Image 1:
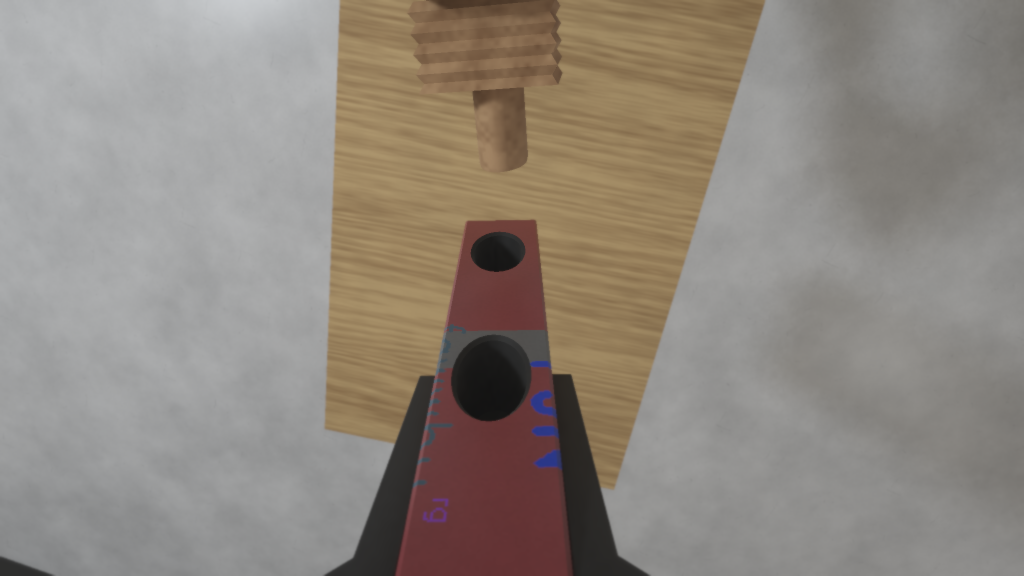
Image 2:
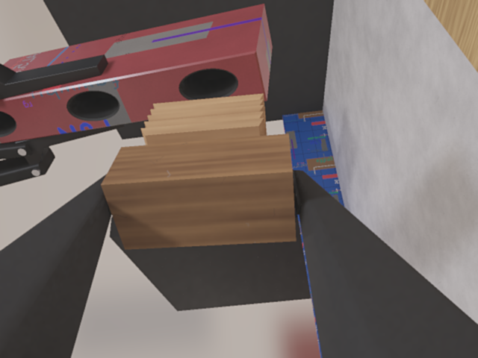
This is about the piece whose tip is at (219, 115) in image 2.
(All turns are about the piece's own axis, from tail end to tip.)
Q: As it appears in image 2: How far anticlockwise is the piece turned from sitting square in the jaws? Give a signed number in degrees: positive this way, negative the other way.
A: 7

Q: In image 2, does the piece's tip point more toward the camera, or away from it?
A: Away

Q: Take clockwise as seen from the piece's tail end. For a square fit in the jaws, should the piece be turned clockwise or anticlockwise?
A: Clockwise
